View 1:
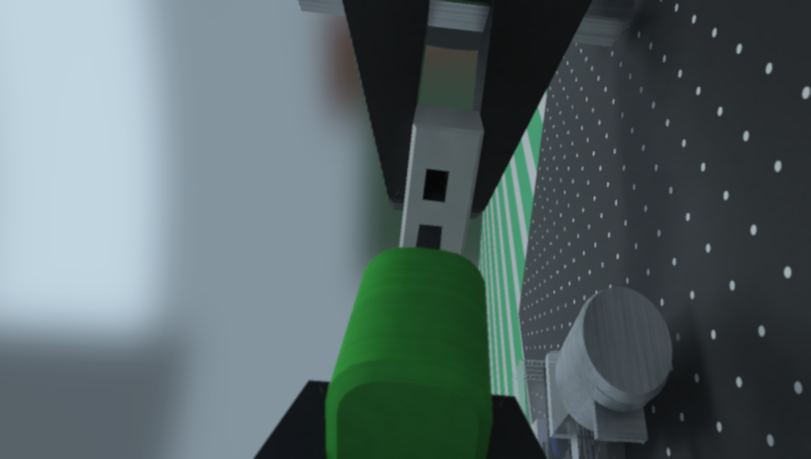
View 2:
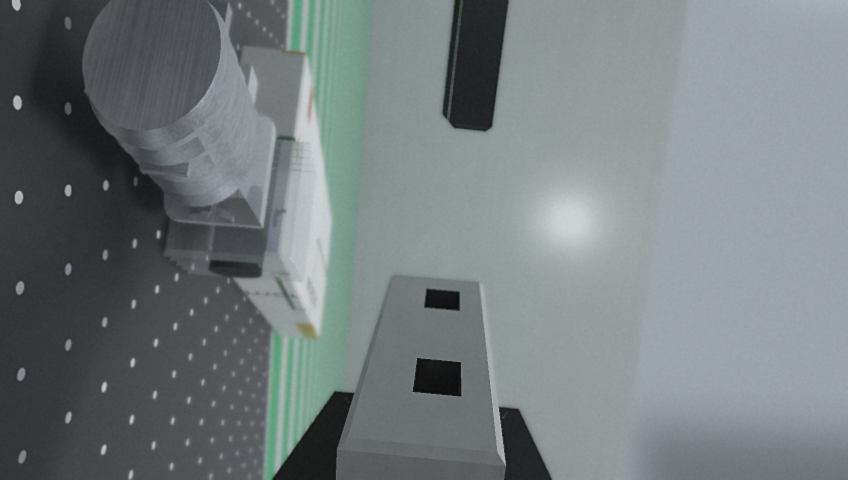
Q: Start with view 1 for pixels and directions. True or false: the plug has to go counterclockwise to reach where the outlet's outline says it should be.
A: False.

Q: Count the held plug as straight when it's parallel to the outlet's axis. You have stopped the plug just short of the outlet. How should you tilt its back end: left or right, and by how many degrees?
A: Right, 2°

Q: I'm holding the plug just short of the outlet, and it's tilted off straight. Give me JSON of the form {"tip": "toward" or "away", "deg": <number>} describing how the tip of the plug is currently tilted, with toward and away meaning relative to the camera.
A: {"tip": "toward", "deg": 3}

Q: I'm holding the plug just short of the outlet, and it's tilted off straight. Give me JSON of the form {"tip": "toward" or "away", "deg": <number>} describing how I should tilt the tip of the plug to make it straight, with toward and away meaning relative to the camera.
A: {"tip": "away", "deg": 3}
